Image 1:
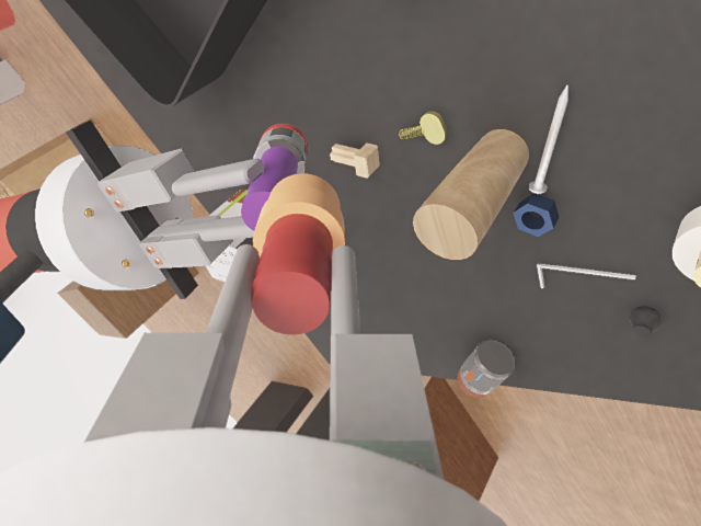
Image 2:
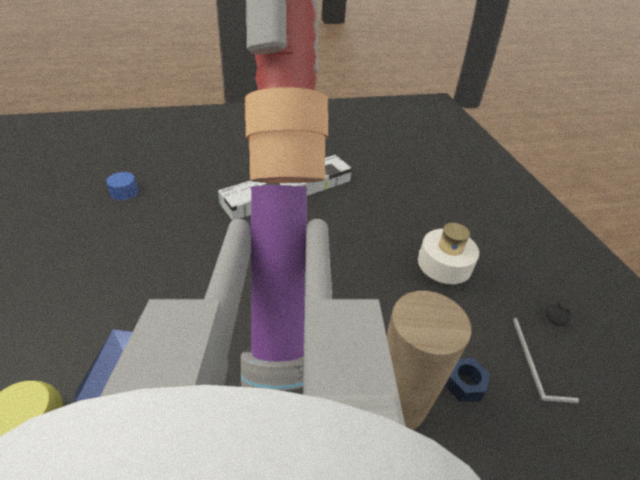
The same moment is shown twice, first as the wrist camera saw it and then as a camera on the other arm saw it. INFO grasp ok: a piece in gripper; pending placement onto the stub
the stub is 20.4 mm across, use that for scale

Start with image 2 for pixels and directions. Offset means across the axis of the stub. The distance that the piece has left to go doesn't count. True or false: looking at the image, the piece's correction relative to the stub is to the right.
False
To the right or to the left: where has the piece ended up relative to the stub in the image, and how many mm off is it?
To the right, 3.5 mm
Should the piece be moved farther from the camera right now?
No
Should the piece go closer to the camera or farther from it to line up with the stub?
Closer
